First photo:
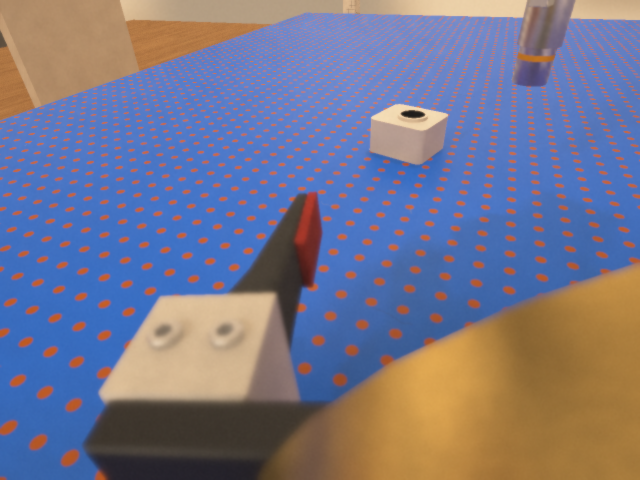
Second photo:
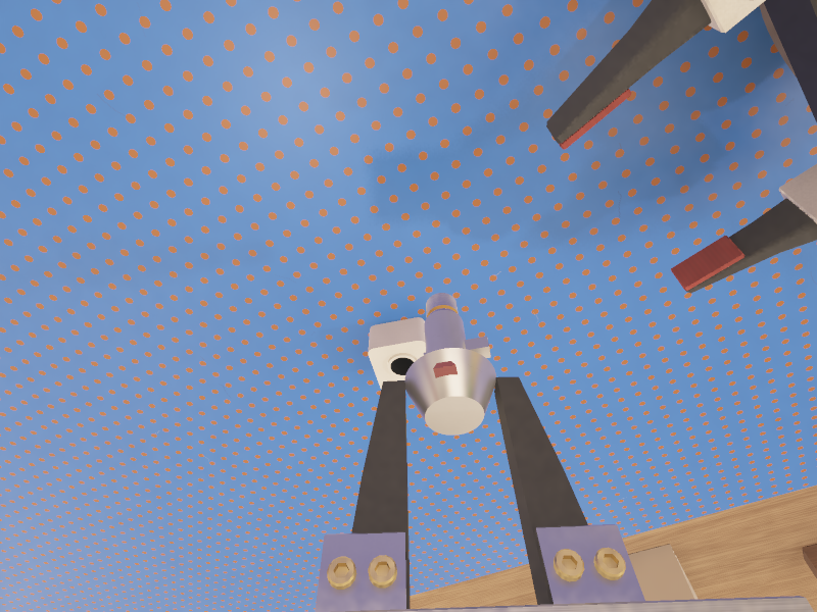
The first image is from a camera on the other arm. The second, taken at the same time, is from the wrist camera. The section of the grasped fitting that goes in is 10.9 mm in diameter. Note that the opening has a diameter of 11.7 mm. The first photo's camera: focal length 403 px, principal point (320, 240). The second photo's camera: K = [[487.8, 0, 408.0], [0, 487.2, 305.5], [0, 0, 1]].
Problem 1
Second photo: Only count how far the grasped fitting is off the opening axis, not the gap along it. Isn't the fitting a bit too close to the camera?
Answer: Yes
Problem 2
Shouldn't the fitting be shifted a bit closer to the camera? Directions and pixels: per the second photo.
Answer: No
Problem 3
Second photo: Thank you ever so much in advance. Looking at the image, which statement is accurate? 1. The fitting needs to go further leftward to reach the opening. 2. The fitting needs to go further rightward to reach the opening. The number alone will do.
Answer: 1
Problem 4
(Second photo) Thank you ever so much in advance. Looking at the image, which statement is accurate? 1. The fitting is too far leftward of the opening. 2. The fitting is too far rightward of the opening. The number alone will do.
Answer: 2
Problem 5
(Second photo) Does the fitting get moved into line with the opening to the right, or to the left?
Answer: left
